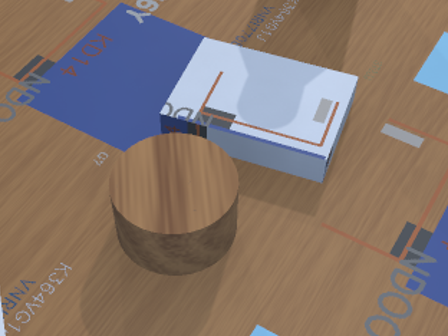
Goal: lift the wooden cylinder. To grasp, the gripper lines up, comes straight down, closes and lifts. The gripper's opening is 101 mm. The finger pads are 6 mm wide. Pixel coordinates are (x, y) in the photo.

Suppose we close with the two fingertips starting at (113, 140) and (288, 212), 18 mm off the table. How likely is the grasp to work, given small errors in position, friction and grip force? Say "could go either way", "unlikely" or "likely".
could go either way
